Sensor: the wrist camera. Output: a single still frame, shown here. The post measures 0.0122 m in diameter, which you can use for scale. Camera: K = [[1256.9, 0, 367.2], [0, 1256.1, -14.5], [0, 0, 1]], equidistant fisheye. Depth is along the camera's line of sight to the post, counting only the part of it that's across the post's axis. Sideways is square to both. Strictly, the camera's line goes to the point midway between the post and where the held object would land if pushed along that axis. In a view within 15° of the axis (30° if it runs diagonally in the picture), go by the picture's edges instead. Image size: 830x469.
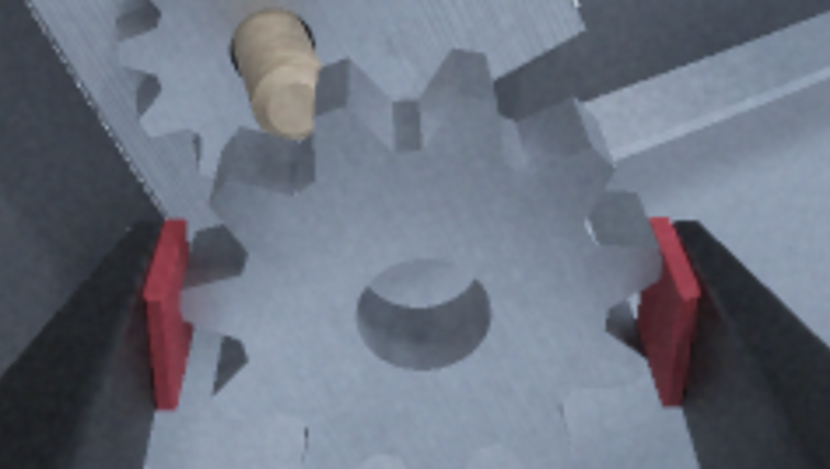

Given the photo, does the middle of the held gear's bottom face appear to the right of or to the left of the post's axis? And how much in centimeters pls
right, 0.68 cm
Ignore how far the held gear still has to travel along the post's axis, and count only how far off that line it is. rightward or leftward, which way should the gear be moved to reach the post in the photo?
leftward
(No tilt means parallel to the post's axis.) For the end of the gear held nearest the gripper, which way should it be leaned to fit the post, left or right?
right
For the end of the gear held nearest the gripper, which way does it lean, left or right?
left
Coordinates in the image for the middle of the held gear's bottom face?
(419, 255)
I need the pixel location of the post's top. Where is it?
(295, 108)
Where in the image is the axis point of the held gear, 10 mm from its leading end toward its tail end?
(423, 304)
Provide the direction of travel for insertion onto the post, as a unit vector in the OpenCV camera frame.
[-0.21, -0.31, 0.93]
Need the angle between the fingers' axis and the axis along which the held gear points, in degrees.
0 degrees
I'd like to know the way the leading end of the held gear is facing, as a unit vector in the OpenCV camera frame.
[0.00, -0.32, 0.95]
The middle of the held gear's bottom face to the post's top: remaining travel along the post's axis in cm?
4.74 cm
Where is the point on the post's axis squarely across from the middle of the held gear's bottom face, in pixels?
(362, 277)
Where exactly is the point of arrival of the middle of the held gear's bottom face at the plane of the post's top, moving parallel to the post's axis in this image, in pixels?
(339, 92)
